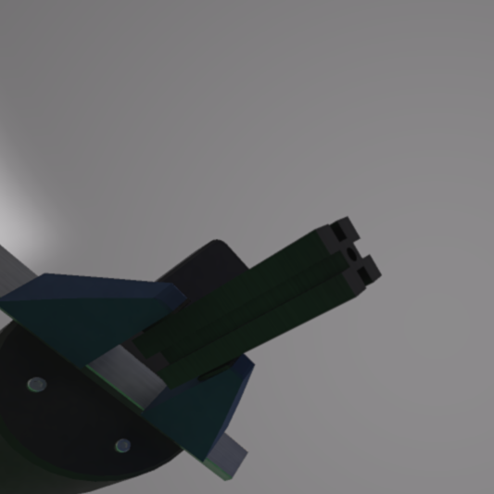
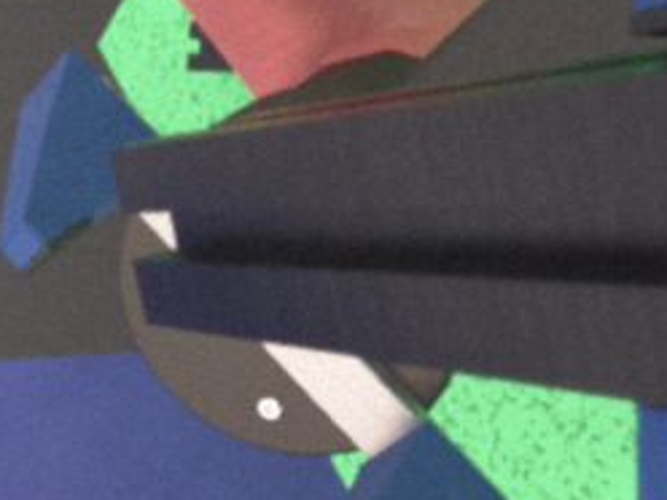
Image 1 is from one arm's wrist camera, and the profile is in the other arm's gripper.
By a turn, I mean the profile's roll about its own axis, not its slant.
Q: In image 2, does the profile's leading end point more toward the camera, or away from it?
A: Away
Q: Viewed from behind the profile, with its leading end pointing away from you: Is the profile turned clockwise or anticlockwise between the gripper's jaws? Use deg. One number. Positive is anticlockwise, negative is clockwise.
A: 13.1
